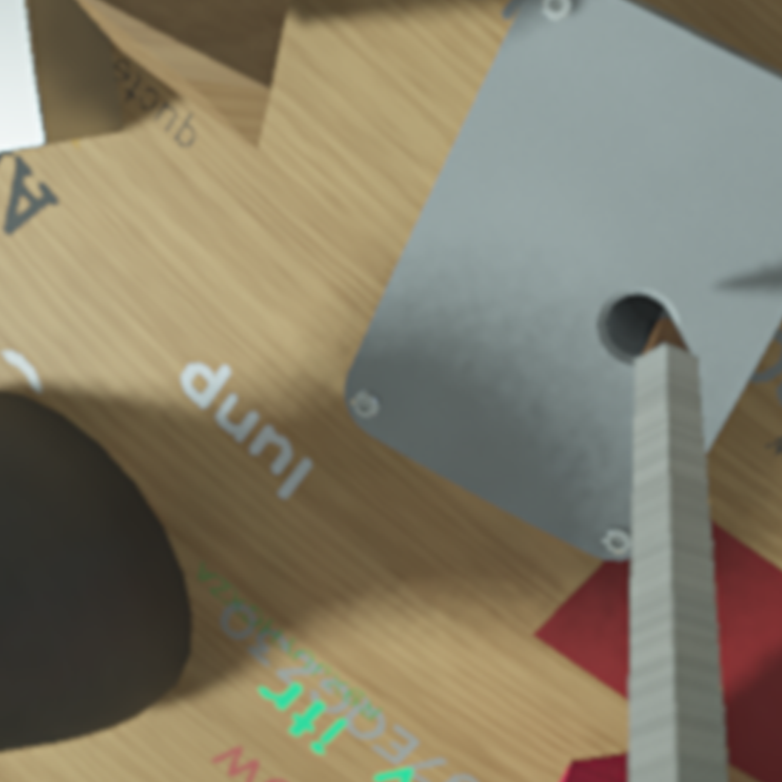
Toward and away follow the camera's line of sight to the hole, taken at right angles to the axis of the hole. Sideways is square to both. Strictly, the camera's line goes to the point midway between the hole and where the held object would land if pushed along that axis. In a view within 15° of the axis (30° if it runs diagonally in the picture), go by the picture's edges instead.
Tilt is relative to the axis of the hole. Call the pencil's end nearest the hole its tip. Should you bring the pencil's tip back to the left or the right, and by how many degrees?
The right, 13°
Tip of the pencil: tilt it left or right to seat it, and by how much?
Right by 13°
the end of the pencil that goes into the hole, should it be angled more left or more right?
right
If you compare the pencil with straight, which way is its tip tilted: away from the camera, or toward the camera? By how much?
Toward the camera, 14 degrees
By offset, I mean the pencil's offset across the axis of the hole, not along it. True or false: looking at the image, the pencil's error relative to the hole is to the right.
True
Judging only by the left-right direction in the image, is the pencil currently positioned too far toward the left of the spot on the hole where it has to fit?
No
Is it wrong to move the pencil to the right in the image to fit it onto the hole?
Yes
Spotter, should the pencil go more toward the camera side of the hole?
No
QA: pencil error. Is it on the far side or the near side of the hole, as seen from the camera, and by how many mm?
Near side, 6.1 mm
